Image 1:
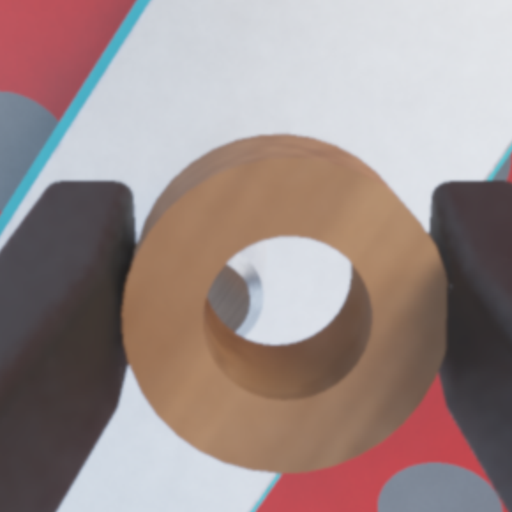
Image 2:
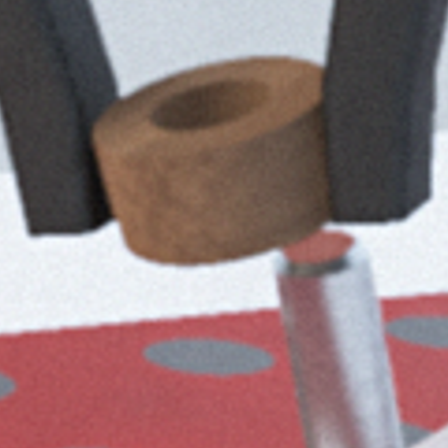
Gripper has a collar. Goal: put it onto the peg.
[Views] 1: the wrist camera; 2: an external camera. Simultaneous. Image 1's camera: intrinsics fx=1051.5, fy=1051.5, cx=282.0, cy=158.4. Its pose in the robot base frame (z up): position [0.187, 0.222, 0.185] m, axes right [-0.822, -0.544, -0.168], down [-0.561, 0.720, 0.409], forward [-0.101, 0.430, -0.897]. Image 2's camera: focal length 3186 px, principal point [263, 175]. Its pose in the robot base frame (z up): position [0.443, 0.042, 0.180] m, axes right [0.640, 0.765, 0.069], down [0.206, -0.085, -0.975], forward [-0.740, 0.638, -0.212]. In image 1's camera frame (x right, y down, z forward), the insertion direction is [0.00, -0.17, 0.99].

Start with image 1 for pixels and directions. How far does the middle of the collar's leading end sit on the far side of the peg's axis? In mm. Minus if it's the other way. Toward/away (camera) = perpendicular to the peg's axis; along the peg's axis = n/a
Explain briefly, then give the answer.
Image 1: leading end at [277, 273], peg at [208, 300]
Image 2: leading end at [239, 214], peg at [318, 245]
Let g be the gap along the axis, d the offset away from image 1's camera, and s the offset to the right in image 1
s ≈ 6.5 mm
In image 1 it looks -4.0 mm out along the axis: 0.31 g + 0.95 d - 0.09 s = -4.0
In image 2 it looks 5.2 mm out along the axis: 0.91 g + 0.38 d + 0.18 s = 5.2
Solving: g = 6.9 mm, d = -5.8 mm
So: -5.8

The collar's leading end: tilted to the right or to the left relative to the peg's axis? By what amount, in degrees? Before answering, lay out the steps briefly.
Leading end at [277, 273]
10 mm back along its center line: [284, 305]
If it were straight, that would be at [276, 305]
The difference has a component of 7.9 px to the right
At about 11.36 px/mm, that's 7.9 / 11.36 = 0.7 mm
Its back end leans asin(0.7 / 10) = 4° that way, so its leading end points to the left
So: left, 4°
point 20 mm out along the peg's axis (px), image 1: [192, 370]
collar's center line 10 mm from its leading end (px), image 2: [219, 136]
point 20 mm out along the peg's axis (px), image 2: [291, 90]
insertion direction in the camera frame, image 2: [0.16, 0.90, 0.40]
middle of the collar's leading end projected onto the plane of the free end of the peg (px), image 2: [249, 266]
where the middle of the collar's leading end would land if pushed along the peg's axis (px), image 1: [277, 255]

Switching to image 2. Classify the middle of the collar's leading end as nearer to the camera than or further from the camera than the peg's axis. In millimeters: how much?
nearer, 2.3 mm
